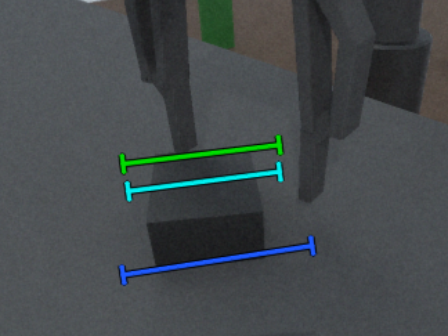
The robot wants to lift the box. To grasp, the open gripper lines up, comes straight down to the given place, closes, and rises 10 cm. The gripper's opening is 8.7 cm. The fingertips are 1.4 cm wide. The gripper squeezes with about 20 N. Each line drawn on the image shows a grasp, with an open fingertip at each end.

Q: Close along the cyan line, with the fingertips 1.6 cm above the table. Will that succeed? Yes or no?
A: Yes
